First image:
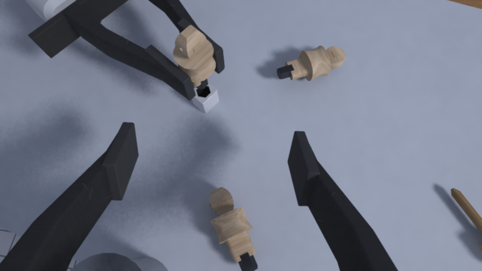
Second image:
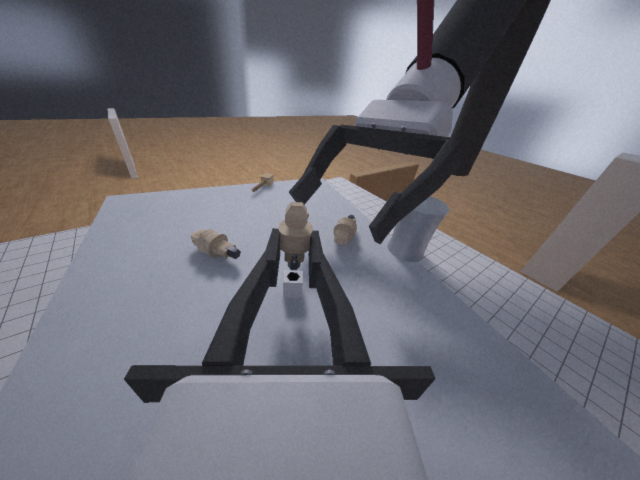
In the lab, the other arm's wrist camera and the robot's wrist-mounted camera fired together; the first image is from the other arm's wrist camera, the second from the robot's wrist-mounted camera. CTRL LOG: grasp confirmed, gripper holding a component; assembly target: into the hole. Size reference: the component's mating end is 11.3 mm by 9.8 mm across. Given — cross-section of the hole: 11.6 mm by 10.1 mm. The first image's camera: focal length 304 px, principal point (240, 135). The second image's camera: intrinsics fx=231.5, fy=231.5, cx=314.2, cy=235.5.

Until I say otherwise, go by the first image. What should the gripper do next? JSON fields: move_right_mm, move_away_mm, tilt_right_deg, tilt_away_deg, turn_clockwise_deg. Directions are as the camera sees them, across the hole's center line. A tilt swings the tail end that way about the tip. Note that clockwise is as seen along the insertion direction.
{"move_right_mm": 0.0, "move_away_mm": 0.0, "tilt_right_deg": 0, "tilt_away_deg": 0, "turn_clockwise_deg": 0}
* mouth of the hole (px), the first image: (203, 91)
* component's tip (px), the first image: (201, 84)
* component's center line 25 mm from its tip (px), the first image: (196, 65)
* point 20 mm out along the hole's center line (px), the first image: (200, 78)
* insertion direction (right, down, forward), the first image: [0.01, 0.35, 0.94]
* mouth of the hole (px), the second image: (293, 276)
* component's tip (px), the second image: (293, 267)
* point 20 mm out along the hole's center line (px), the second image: (294, 259)
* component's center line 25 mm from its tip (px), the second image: (294, 244)
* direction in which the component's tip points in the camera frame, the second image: [-0.09, 0.81, 0.58]
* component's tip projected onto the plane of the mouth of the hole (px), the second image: (293, 276)
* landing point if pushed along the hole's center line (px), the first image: (203, 91)
